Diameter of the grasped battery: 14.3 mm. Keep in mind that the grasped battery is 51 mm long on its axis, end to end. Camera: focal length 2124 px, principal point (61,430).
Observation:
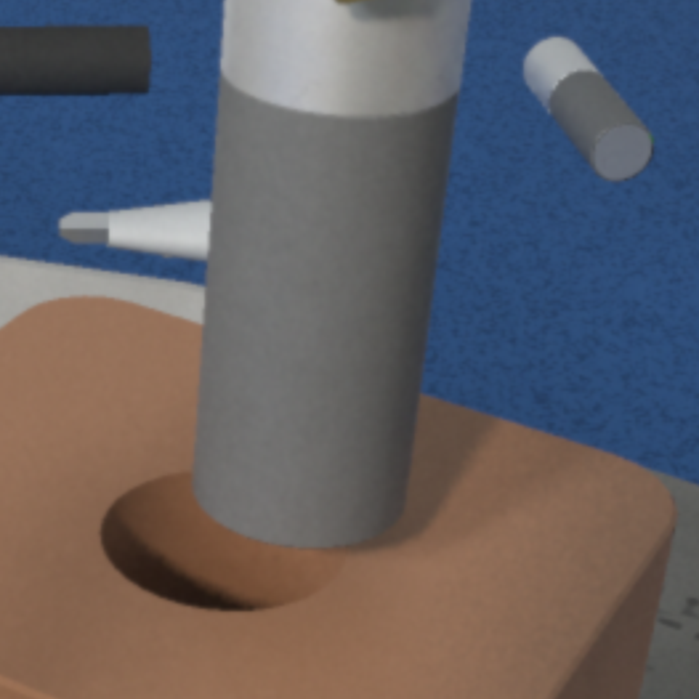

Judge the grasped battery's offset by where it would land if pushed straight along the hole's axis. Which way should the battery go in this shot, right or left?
It should go left.

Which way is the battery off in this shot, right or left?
It's off to the right.

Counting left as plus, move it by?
5 mm

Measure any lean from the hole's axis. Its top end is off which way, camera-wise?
Away from the camera.

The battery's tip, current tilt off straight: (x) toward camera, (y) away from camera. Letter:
x

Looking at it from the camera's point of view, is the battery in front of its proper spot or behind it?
front

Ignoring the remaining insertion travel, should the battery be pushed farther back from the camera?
Yes.

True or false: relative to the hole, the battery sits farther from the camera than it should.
False
